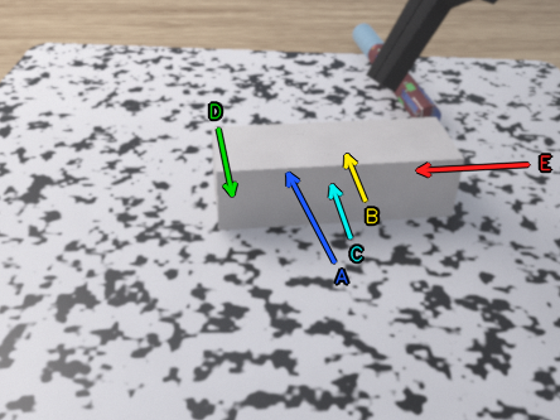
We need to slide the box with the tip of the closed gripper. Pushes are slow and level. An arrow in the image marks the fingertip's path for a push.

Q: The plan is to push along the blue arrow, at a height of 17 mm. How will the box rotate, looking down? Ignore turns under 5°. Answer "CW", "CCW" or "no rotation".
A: CW

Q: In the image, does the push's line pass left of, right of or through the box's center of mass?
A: Left of it

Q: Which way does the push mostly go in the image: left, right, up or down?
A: up
